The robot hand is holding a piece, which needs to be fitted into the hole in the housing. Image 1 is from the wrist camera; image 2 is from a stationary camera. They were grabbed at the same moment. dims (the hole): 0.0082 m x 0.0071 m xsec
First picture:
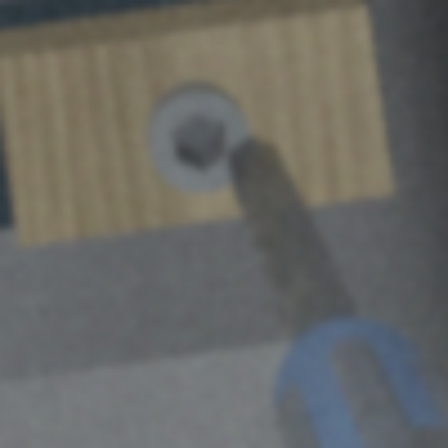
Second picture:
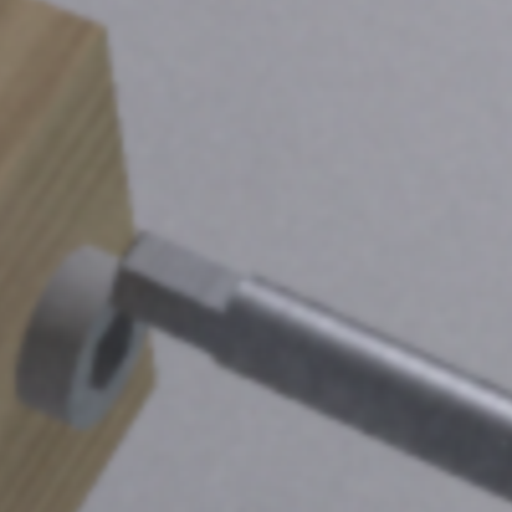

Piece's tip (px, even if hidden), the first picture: (253, 162)
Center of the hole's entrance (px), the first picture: (200, 142)
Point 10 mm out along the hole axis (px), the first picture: (207, 166)
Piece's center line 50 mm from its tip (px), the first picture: (308, 291)
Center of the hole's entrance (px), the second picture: (112, 349)
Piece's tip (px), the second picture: (130, 270)
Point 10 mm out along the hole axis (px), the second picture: (220, 395)
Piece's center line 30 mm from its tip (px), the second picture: (454, 420)
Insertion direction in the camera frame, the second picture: [-0.88, -0.33, 0.33]
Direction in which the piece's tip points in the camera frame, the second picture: [-0.86, -0.36, 0.35]
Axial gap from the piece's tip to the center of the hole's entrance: 0 mm
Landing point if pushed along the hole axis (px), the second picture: (127, 268)
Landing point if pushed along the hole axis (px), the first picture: (253, 162)

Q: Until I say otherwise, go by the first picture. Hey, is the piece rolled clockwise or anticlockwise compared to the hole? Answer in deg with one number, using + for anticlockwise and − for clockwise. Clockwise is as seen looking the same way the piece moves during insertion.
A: -3

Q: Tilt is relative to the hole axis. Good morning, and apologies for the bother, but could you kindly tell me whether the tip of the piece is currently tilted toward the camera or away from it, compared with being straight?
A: Away

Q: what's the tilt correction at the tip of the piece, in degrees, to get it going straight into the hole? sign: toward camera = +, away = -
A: +2°

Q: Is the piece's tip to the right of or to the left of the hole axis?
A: Right

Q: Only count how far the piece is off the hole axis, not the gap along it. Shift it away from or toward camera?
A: Toward

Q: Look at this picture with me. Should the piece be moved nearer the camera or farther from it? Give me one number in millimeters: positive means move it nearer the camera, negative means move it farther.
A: +5 mm
